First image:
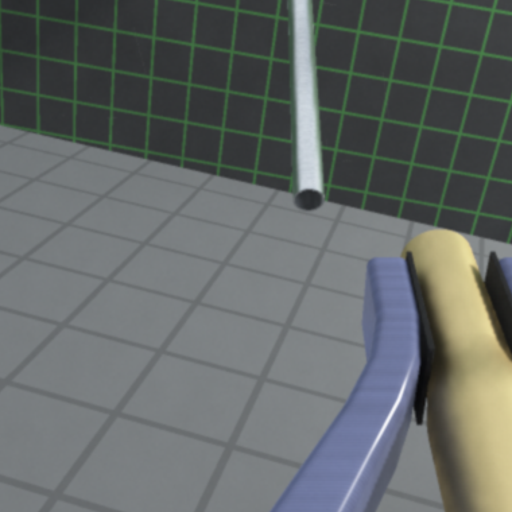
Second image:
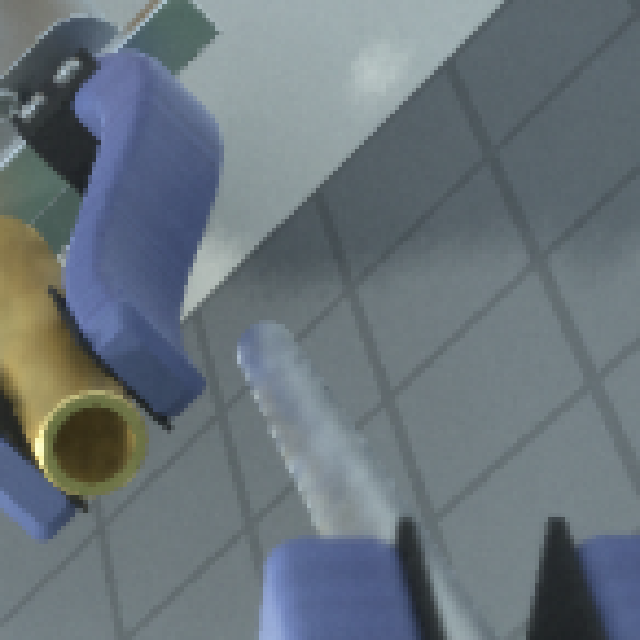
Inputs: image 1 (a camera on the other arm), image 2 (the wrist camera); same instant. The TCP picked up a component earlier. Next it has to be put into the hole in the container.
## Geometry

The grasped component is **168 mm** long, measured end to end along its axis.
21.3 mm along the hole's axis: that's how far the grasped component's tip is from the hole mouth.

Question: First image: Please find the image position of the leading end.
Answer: (308, 200)
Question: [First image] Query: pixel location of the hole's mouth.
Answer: (435, 258)
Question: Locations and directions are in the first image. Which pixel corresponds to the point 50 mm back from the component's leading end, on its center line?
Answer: (302, 67)
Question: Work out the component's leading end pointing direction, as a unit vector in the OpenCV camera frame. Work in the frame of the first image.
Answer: [0.01, 0.77, -0.63]
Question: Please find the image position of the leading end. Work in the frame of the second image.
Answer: (266, 351)
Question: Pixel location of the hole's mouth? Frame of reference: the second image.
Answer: (93, 445)
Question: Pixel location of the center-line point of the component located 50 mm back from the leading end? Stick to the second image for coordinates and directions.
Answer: (305, 418)
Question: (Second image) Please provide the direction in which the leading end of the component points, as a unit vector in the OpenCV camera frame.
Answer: [0.09, -0.24, 0.97]
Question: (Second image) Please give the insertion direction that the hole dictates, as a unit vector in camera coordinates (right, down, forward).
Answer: [-0.08, -0.38, 0.92]
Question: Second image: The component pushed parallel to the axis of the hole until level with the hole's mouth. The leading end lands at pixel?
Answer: (225, 304)
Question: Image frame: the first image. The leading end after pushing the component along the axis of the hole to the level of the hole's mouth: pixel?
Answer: (314, 255)
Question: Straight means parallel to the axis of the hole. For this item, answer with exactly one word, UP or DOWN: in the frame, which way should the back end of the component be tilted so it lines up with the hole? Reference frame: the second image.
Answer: DOWN
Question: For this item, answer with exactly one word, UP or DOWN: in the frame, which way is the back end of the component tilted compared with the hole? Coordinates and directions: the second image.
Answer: UP
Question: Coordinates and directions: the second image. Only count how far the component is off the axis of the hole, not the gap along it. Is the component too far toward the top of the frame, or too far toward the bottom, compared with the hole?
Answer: Too far toward the top
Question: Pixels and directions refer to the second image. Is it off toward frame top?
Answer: Yes
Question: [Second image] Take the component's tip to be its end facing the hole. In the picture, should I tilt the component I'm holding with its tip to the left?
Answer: Yes
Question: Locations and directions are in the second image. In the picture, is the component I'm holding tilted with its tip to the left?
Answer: No
